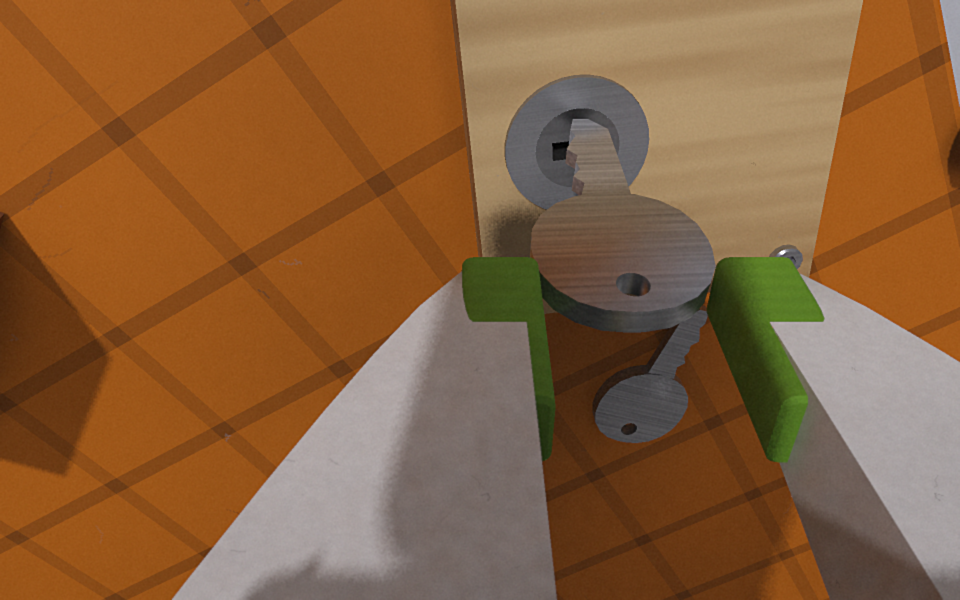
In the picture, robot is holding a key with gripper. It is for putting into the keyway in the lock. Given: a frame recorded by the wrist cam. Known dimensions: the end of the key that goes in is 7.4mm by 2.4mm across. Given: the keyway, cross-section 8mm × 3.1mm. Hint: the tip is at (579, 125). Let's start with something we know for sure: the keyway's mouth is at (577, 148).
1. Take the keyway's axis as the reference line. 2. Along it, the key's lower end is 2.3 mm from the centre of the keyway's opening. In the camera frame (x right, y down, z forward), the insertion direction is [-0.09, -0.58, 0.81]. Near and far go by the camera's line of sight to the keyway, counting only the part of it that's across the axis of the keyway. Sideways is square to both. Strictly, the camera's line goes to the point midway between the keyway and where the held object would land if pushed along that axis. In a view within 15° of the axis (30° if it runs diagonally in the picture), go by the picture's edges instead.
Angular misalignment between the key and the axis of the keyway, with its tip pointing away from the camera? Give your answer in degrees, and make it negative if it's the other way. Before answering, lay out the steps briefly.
If it were straight, the key would be seen about 26° from end-on
It's seen about 34° from end-on
Its back end leans 34 - 26 = 8° further from the camera, so its tip points nearer to the camera
=> -8
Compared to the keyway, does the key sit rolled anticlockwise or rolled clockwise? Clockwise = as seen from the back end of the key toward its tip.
clockwise
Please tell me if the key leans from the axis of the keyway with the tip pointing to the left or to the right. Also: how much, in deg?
5° right
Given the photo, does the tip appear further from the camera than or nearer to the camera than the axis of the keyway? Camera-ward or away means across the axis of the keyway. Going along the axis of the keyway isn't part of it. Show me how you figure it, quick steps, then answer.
Tip at (579, 125), keyway at (577, 148)
Gap along the axis ≈ 2.3 mm
Pushed straight in, it lands at (576, 120)
Its miss has a component of 26.1 px nearer to the camera
Scale that way ≈ 5.81 px/mm
Offset = 26.1 / 5.81 = 4.5 mm
=> nearer
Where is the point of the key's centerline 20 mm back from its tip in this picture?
(604, 206)
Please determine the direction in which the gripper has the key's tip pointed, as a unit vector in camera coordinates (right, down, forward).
[-0.07, -0.70, 0.71]
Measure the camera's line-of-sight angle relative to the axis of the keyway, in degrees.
27
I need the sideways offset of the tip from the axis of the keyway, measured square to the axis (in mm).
4.8
